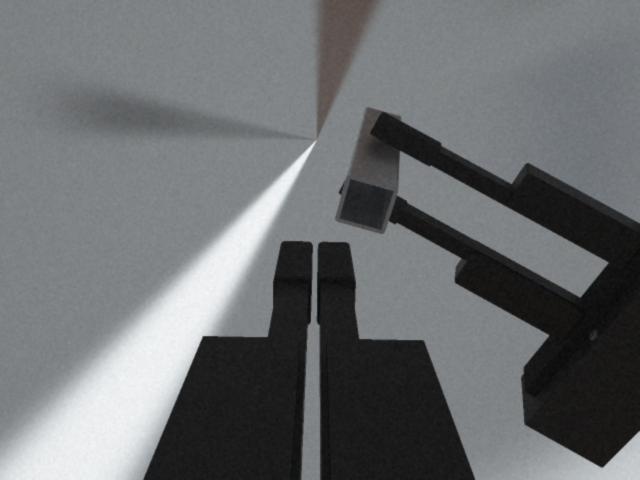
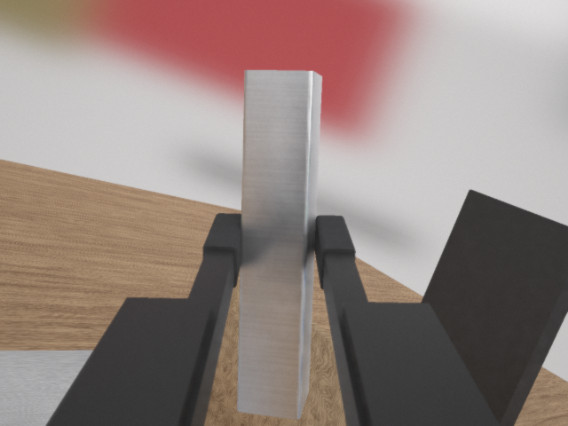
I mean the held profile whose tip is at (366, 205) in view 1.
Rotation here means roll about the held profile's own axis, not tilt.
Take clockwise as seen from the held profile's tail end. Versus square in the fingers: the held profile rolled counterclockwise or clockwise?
clockwise
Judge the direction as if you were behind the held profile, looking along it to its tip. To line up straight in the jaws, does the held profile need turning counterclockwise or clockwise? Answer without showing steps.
counterclockwise
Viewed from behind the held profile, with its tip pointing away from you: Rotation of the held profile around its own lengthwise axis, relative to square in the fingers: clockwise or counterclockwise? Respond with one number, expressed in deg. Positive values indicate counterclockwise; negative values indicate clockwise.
-11
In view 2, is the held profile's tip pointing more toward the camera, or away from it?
away
